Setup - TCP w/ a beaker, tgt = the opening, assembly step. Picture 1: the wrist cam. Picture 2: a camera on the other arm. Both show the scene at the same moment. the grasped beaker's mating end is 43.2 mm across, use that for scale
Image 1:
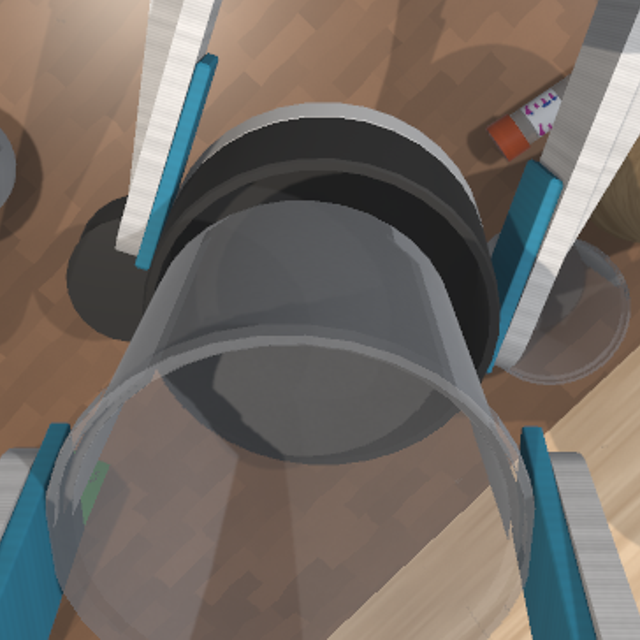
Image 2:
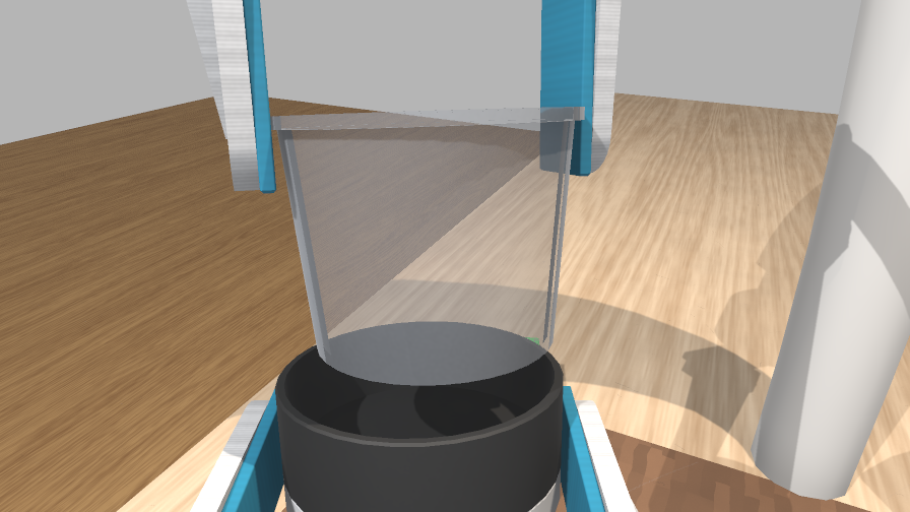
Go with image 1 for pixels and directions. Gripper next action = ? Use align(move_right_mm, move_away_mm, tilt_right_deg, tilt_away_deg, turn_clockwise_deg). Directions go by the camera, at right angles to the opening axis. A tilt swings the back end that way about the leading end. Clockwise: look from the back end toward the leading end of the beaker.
align(2.5, 2.5, -1, 0, 0)
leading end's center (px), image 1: (302, 336)
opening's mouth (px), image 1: (321, 324)
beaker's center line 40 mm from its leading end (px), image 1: (291, 541)
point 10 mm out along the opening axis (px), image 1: (319, 362)
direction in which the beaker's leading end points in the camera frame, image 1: [0.00, -0.43, 0.90]
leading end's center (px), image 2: (435, 333)
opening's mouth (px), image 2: (421, 368)
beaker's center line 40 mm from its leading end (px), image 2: (426, 112)
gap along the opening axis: 0.77 cm
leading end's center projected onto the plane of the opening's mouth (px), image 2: (436, 372)
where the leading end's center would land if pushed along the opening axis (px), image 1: (305, 308)
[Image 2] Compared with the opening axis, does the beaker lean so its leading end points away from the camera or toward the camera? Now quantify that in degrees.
0 degrees
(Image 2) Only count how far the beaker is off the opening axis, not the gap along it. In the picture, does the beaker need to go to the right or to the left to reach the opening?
It needs to go to the left.
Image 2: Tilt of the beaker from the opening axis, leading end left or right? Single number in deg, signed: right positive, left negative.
+1
